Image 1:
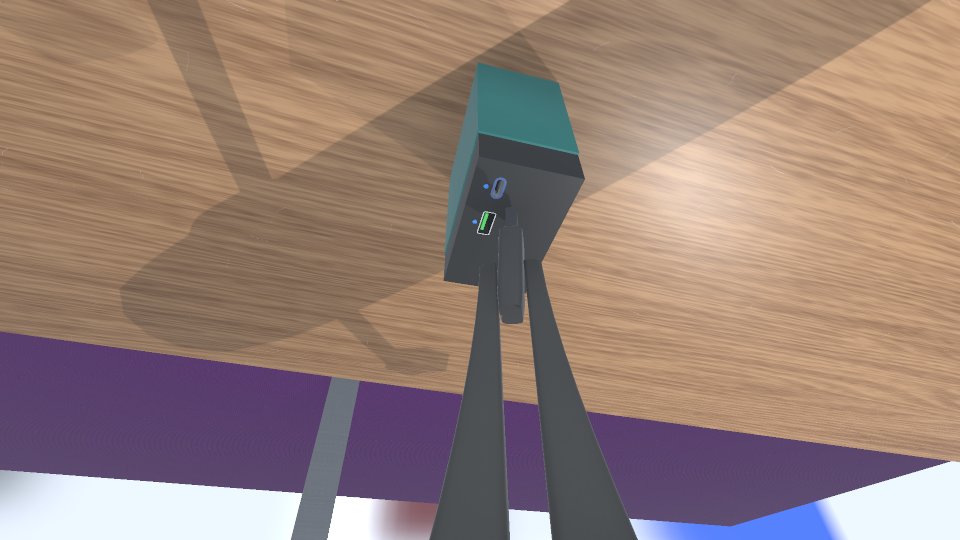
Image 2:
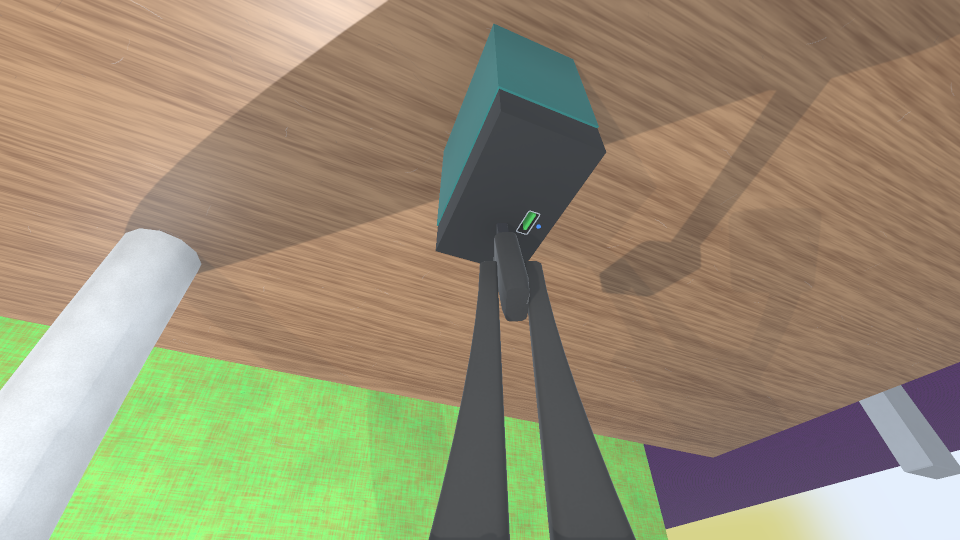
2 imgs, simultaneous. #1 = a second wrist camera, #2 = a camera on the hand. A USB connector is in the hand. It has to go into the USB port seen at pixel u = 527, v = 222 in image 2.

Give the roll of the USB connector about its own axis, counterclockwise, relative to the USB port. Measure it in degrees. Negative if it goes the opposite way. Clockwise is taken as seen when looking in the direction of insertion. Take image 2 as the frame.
22

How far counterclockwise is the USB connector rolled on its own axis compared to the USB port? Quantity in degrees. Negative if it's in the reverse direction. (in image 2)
22

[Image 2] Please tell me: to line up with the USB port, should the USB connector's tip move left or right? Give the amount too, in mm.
12.1 mm right

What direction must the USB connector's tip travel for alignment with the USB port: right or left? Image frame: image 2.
Right

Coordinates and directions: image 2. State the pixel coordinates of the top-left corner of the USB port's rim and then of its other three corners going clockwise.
(529, 211), (539, 214), (526, 234), (516, 231)

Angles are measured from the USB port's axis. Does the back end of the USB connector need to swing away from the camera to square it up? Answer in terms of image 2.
Yes

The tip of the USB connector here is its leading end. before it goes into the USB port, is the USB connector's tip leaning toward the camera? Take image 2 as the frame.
no

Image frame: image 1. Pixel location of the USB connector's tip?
(512, 215)

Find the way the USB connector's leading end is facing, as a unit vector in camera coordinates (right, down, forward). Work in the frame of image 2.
[-0.08, -0.61, 0.79]

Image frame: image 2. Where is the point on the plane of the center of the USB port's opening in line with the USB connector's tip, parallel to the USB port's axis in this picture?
(501, 230)

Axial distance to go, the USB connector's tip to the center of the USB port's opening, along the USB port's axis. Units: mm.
2.3 mm

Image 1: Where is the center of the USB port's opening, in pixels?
(486, 223)

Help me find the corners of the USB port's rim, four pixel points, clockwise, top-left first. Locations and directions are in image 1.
(484, 211), (495, 213), (488, 234), (477, 232)

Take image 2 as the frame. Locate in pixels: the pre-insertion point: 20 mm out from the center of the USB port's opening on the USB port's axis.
(531, 255)

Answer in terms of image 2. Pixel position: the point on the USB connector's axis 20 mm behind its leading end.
(507, 261)

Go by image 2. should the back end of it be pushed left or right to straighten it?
left

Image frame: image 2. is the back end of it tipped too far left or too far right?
right

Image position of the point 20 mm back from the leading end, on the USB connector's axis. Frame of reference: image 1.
(511, 255)

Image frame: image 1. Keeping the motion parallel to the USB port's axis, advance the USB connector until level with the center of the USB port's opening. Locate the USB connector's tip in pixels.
(511, 212)

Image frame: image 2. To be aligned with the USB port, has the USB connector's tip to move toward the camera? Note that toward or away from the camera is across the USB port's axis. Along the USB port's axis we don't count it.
Yes

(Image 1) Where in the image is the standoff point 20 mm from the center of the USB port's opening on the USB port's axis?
(487, 256)

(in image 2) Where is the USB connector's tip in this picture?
(501, 234)

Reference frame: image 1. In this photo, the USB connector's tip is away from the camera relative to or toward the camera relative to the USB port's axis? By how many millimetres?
5.4 mm toward

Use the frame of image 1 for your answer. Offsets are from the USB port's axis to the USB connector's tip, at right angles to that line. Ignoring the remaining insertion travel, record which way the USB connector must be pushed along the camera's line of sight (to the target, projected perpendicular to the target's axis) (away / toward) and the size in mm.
Away, 5.4 mm
